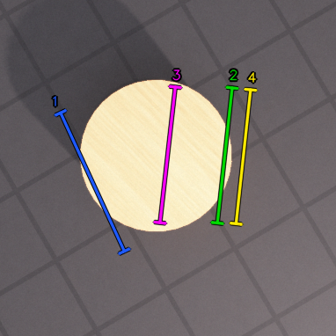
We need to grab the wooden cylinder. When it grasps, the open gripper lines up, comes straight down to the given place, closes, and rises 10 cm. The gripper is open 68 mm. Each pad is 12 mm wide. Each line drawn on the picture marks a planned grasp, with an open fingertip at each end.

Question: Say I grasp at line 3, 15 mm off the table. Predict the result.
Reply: A finger hits the wooden cylinder on the way in.
